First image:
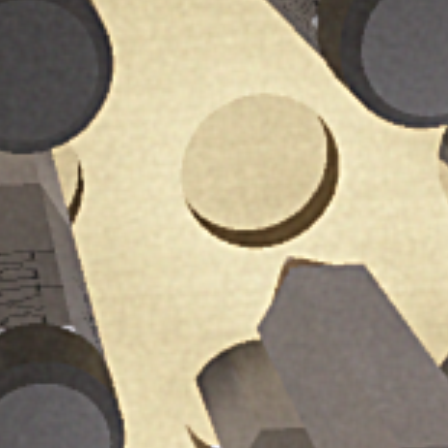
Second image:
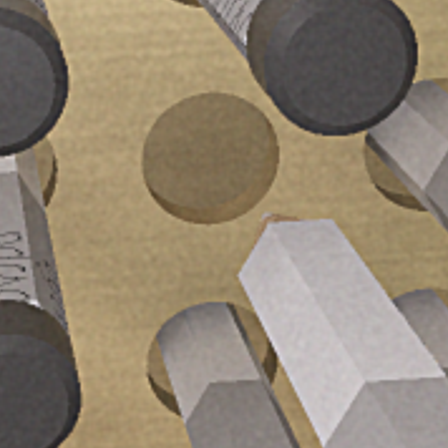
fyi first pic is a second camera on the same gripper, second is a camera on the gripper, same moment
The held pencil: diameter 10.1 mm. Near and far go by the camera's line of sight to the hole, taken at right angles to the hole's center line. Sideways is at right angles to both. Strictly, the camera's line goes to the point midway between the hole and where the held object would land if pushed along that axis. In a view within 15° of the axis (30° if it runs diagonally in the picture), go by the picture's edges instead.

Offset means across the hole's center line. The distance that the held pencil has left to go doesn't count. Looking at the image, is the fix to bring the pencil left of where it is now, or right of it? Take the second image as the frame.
The fix is to bring it left.
